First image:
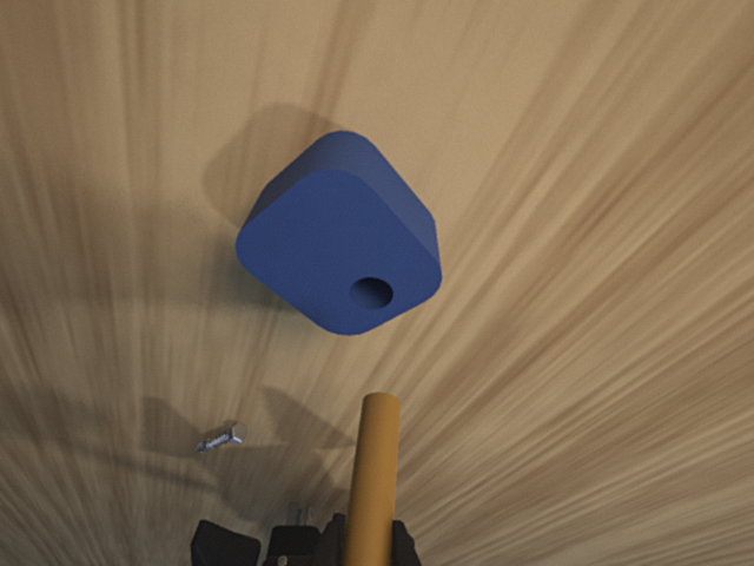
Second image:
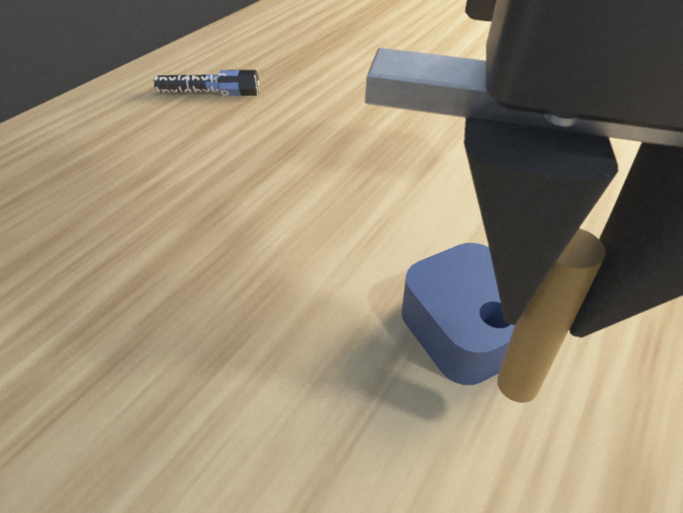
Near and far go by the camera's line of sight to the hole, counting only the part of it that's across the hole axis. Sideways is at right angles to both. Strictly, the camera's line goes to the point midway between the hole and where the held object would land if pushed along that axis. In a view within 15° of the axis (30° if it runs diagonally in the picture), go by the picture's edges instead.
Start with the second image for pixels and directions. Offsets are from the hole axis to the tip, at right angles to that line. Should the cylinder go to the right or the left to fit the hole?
It should go to the left.

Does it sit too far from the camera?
No.

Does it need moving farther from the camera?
Yes.

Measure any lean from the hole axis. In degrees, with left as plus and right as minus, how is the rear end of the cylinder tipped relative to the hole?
+2°

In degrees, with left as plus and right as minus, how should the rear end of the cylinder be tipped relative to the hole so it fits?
-2°

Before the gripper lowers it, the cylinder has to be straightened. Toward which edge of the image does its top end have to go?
Right

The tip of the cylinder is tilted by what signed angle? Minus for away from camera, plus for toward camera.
-3°

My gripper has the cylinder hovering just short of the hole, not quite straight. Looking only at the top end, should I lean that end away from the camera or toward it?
Away from the camera.

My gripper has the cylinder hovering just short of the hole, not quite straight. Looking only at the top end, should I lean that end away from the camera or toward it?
Away from the camera.
